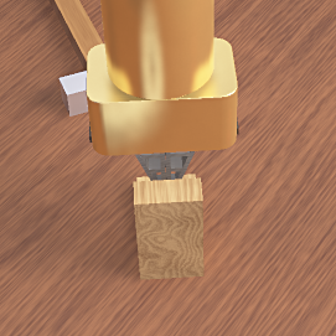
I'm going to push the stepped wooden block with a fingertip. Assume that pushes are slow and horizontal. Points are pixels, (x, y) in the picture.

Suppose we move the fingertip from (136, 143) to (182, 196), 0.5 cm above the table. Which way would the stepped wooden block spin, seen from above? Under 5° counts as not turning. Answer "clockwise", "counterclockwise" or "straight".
clockwise
